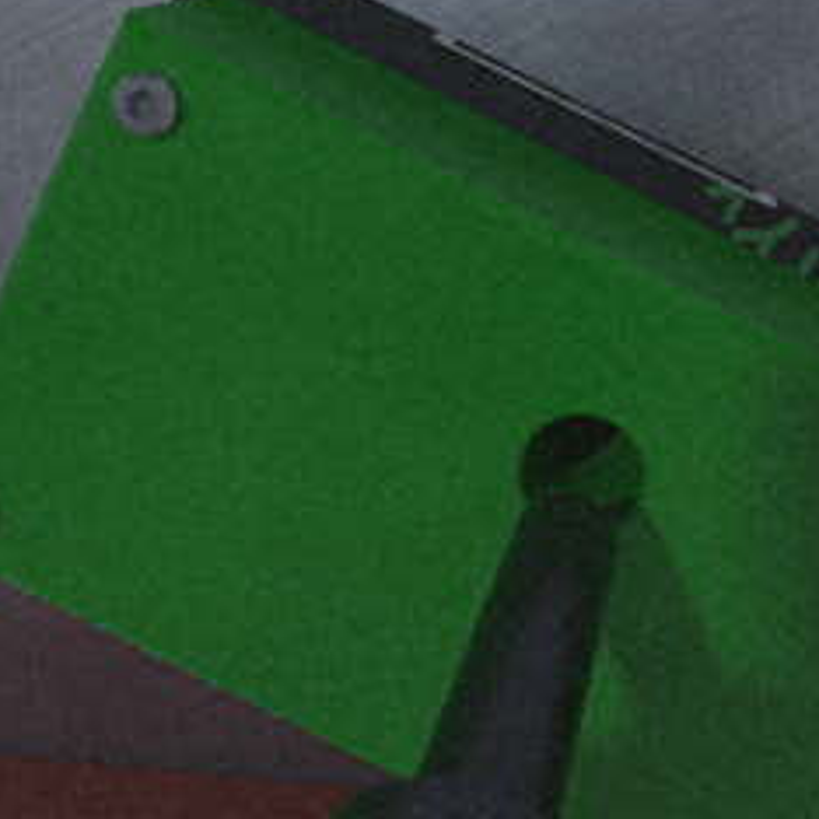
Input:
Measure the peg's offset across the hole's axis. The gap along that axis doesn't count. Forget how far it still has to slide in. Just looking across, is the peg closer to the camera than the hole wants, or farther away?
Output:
farther away

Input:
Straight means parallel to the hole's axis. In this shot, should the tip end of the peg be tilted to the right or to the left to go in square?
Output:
It should be tilted to the left.

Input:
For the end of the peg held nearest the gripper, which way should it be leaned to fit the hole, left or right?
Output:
right

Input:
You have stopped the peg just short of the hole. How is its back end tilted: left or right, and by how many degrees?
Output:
Left, 3°
